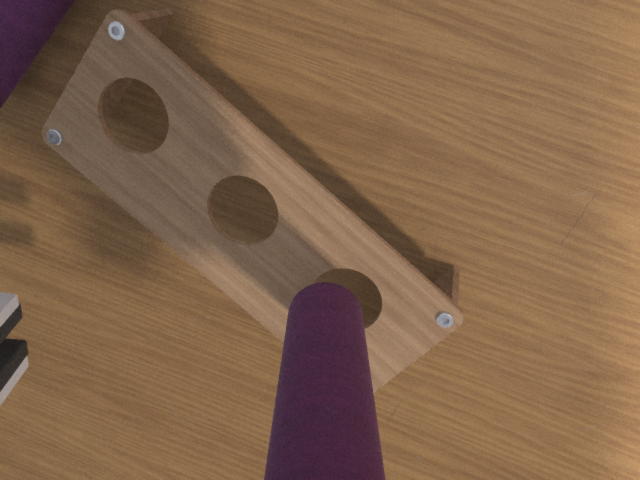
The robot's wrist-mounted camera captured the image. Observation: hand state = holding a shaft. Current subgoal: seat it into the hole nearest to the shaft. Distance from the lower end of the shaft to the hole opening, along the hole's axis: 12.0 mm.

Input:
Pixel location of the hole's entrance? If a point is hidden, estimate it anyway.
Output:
(345, 300)
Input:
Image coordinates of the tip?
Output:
(325, 316)
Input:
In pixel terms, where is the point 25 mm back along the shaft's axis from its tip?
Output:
(325, 353)
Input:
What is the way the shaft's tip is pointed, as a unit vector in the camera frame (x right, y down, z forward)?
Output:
[0.01, -0.30, 0.95]
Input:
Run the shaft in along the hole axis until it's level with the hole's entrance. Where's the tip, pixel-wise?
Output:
(332, 298)
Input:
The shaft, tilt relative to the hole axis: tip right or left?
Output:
left
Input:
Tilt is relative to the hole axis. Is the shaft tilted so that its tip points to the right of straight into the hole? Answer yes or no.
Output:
no
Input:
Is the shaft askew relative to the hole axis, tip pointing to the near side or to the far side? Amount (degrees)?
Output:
12° to the far side
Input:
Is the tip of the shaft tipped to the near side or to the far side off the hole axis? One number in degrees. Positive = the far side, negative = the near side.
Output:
12
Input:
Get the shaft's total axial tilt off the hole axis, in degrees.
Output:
15
